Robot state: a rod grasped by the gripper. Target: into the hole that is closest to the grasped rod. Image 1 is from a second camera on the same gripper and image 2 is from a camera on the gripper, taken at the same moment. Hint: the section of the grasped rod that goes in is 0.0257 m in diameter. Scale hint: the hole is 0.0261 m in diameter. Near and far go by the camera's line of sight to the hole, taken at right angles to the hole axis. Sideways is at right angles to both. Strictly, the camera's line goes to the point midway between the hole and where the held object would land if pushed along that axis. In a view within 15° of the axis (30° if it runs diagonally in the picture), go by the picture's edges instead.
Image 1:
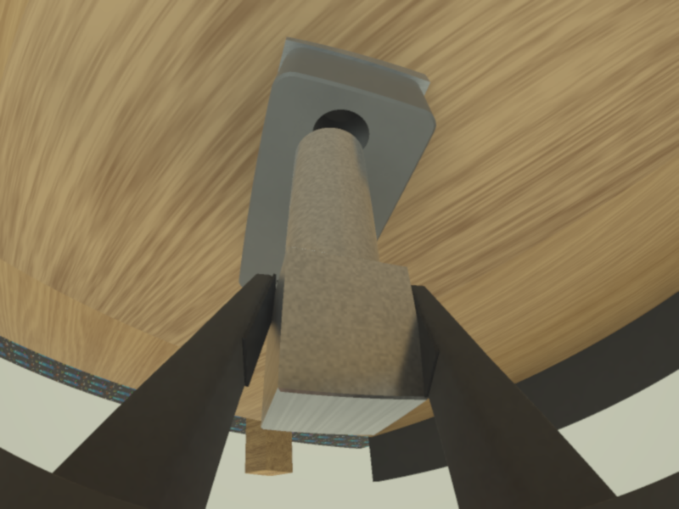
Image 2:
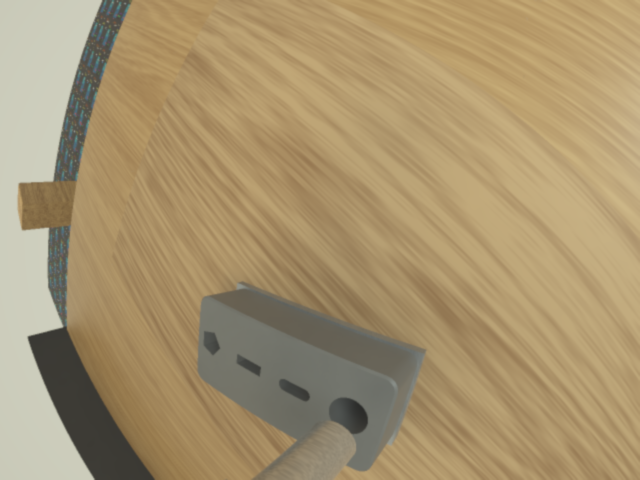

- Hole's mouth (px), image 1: (340, 134)
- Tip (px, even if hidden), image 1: (329, 155)
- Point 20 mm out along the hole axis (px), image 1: (340, 158)
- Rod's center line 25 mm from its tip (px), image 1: (330, 197)
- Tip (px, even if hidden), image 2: (334, 439)
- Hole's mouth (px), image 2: (347, 416)
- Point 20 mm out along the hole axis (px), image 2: (331, 432)
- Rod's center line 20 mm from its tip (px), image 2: (313, 461)
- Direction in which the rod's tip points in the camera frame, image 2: [0.51, -0.07, 0.86]
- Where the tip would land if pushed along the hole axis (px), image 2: (359, 412)
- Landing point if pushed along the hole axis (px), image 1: (331, 119)
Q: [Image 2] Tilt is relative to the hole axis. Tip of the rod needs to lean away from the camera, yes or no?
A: Yes
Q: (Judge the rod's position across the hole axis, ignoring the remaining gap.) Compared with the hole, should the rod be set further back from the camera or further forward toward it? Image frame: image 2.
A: Further back
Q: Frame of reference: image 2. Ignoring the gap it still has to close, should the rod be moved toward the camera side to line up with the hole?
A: No
